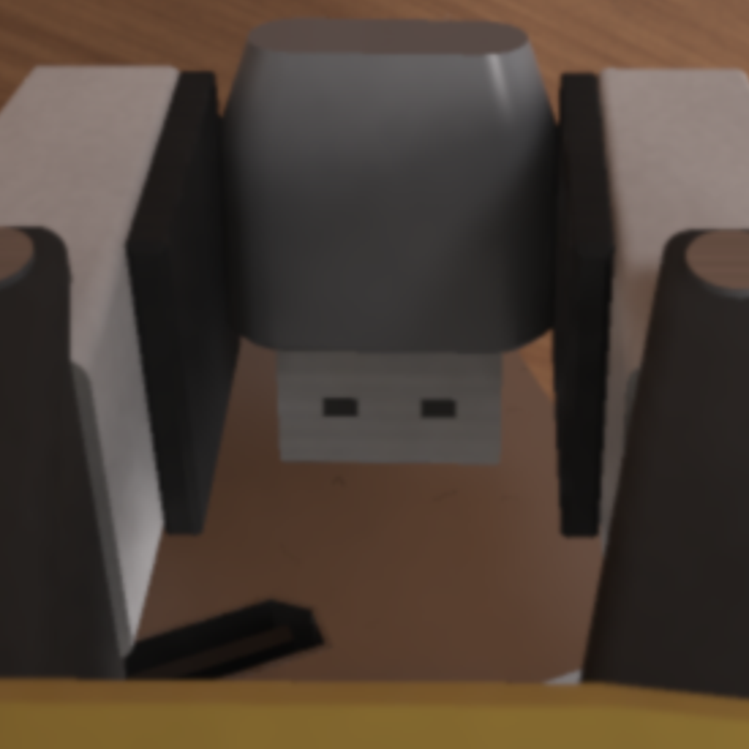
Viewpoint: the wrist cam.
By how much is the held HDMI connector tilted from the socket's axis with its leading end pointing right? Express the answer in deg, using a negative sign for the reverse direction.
-2

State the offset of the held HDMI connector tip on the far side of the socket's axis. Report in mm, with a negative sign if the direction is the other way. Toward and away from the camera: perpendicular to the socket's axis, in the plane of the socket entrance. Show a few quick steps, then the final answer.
Leading end at (392, 444), socket at (210, 649)
Gap along the axis ≈ 14.9 mm
Pushed straight in, it lands at (397, 603)
Its miss has a component of 23.7 px farther from the camera
Scale that way ≈ 11.54 px/mm
Offset = 23.7 / 11.54 = 2.1 mm
=> 2.1

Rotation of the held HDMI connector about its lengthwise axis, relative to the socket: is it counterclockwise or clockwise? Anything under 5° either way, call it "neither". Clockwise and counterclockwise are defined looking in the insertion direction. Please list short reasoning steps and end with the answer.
Across its leading end, its midline runs from (284, 443) to (499, 446)
Matched to the socket, that would run from (288, 468) to (491, 421)
So it's rolled about 23° clockwise
=> Clockwise

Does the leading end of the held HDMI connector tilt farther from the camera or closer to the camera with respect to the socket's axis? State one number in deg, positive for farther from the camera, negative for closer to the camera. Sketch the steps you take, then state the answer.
If it were straight, the held HDMI connector would be seen about 46° from end-on
It's seen about 55° from end-on
Its back end leans 55 - 46 = 9° farther from the camera, so its leading end points closer to the camera
=> -9

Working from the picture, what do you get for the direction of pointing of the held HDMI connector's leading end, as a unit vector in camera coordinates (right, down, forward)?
[-0.01, 0.92, 0.38]

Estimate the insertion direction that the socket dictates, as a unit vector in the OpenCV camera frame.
[0.00, 0.85, 0.52]
